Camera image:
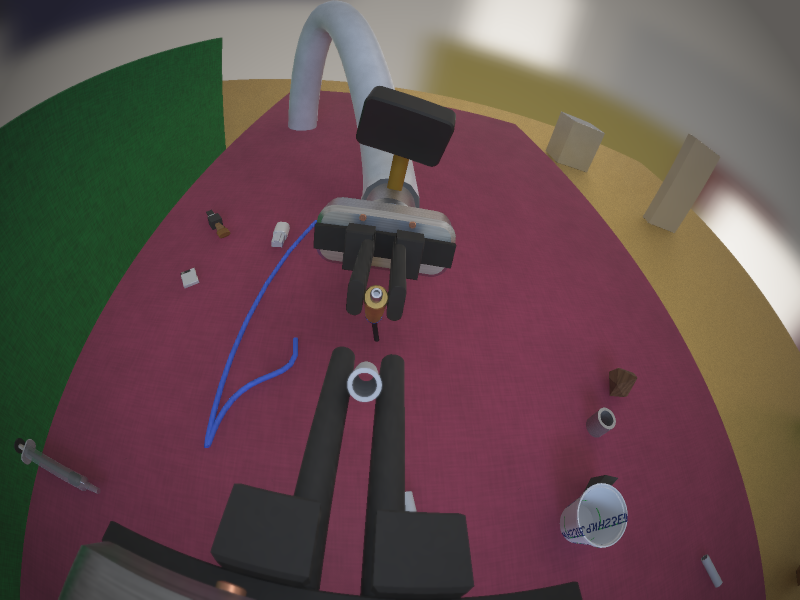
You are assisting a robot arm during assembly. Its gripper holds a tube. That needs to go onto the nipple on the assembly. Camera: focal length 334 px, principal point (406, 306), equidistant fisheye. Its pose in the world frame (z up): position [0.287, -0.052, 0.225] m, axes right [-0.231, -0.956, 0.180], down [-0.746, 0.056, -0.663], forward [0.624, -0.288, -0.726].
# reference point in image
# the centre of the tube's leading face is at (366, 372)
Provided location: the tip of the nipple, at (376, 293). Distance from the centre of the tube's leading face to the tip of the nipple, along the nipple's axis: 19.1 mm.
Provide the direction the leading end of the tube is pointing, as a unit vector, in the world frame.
[0.55, -0.17, -0.82]
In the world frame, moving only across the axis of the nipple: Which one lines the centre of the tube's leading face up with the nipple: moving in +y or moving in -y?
-y
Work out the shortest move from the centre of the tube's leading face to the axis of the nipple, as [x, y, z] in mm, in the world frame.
[27.6, -7.3, 19.9]
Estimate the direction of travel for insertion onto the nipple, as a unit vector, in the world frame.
[0.55, -0.17, -0.82]
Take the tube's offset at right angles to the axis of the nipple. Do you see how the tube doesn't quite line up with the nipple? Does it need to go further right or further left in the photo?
It needs to go further right.
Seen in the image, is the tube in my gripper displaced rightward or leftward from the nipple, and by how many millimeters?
Leftward, 4.2 mm
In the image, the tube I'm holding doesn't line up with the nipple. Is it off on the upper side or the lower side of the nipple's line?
lower
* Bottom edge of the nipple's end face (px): (376, 298)
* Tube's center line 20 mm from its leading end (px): (365, 377)
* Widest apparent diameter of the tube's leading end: 23 px
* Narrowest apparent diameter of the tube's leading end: 22 px
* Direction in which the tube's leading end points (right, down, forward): [-0.11, 0.13, 0.99]
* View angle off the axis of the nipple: 10°
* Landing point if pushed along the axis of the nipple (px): (366, 369)
